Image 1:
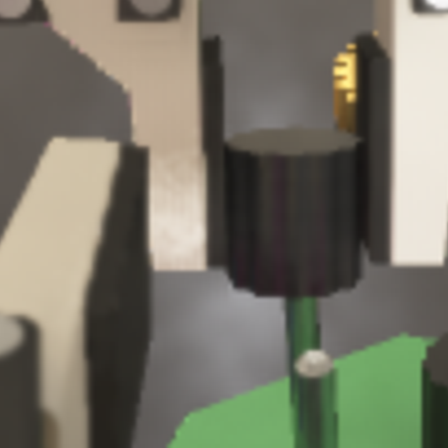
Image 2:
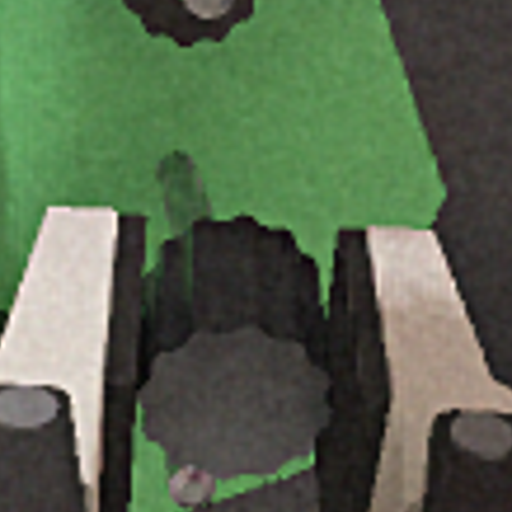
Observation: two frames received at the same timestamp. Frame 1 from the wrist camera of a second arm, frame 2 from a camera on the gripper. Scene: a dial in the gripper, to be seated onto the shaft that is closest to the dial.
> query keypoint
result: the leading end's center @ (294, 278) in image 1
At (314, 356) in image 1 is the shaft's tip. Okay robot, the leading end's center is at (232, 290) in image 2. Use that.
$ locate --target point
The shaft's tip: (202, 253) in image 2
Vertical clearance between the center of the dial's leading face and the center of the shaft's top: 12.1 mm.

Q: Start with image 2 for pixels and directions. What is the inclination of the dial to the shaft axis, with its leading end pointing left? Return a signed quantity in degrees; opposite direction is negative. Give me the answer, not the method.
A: -10

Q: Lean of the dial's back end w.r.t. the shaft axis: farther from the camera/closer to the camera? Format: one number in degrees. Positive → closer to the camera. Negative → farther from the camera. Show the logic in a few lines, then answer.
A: If it were straight, the dial would be seen about 17° from end-on
It's seen about 34° from end-on
Its back end leans 34 - 17 = 17° farther from the camera, so its leading end points closer to the camera
Final answer: -17

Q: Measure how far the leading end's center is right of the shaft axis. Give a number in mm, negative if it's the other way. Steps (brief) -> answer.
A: Leading end at (232, 290), shaft at (202, 253)
Gap along the axis ≈ 12.1 mm
Pushed straight on, it lands at (220, 256)
Its miss has a component of 17.0 px right
Scale that way ≈ 10.03 px/mm
Offset = 17.0 / 10.03 = 1.7 mm
Final answer: 1.7
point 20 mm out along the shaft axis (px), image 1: (306, 223)
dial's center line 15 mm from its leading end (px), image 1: (293, 157)
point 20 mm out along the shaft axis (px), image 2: (220, 313)
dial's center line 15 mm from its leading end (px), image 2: (235, 391)
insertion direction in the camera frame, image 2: [-0.01, -0.33, 0.94]
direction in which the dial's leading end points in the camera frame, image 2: [0.06, -0.60, 0.80]
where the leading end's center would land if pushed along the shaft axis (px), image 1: (299, 356)

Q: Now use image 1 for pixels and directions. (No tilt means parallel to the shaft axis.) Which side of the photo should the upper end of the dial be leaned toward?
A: The left.

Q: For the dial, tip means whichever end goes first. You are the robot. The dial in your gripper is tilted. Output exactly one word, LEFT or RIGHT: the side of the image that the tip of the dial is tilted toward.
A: LEFT

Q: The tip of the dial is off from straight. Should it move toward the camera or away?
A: away

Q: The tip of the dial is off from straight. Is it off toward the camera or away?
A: toward
